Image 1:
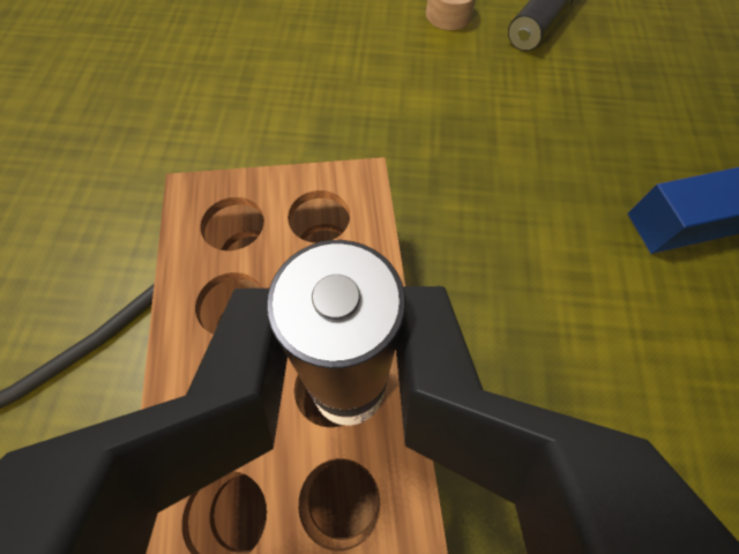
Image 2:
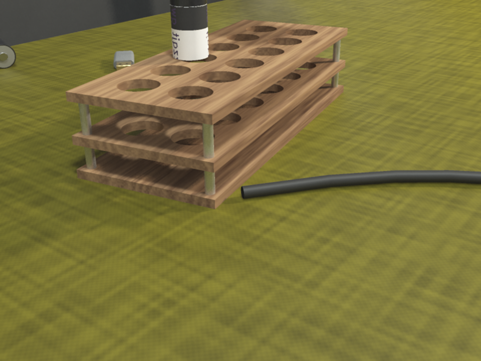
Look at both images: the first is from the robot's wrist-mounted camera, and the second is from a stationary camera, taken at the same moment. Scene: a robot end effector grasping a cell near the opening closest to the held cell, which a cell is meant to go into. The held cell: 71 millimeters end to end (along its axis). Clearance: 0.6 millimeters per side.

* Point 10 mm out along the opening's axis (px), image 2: (197, 40)
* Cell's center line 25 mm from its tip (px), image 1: (346, 368)
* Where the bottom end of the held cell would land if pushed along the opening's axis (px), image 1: (349, 388)
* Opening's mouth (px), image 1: (331, 388)
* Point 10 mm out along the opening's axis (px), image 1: (329, 381)
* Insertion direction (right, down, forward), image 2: [0.01, 0.90, 0.43]
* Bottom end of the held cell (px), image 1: (349, 388)
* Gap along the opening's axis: 0 mm
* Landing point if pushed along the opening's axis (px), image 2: (190, 56)
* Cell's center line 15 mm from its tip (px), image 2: (189, 30)
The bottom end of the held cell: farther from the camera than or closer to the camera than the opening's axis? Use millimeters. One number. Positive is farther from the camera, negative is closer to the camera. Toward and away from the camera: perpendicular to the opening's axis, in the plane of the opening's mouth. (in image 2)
3
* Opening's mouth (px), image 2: (198, 57)
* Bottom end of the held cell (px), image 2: (190, 56)
